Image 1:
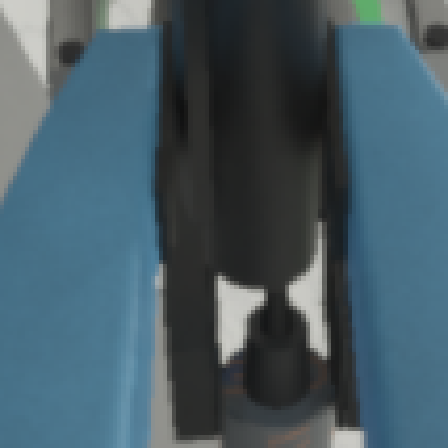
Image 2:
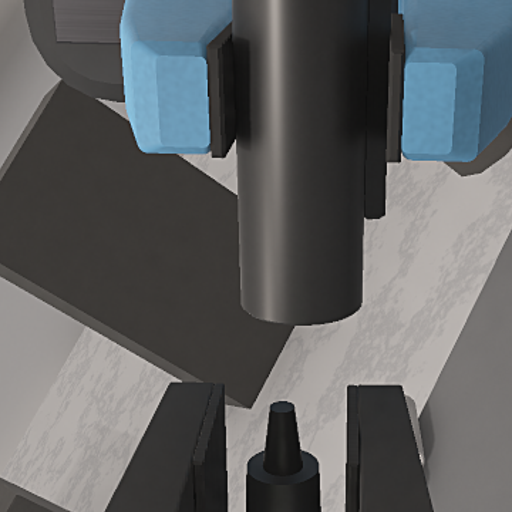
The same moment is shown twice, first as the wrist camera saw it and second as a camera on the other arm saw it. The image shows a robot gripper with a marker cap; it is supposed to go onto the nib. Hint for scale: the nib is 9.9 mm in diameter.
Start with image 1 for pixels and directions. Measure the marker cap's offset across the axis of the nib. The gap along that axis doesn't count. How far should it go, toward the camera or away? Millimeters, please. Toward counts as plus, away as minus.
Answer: -4 mm

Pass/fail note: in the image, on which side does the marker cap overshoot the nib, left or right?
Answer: Left

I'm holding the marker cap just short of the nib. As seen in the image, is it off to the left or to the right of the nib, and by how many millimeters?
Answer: To the left, 2 mm

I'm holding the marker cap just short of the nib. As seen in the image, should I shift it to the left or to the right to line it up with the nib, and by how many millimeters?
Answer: To the right, 2 mm
